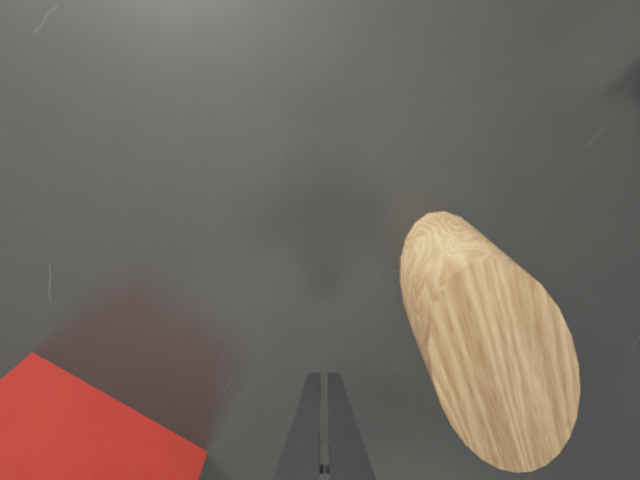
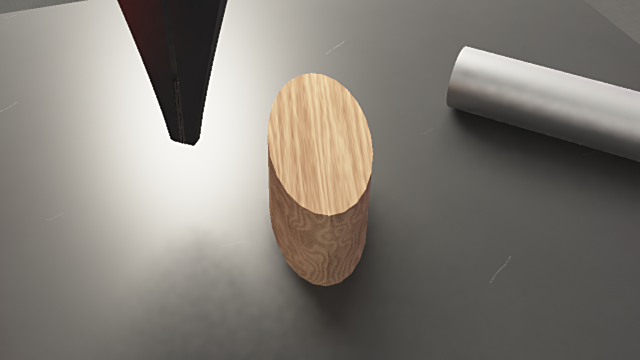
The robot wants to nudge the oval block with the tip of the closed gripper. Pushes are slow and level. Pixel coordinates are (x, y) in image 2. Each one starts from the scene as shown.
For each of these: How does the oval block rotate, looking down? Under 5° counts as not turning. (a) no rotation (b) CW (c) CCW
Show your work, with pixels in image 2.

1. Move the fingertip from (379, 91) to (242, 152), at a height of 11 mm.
Center of mass: (318, 172)
Looking along the push, its line passes 43 mm right of the center of mass.
Pushing on the right turns it counterclockwise.
Answer: c

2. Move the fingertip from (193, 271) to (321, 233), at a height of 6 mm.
Center of mass: (318, 172)
Looking along the push, its line passes 23 mm right of the center of mass.
Pushing on the right turns it counterclockwise.
Answer: c
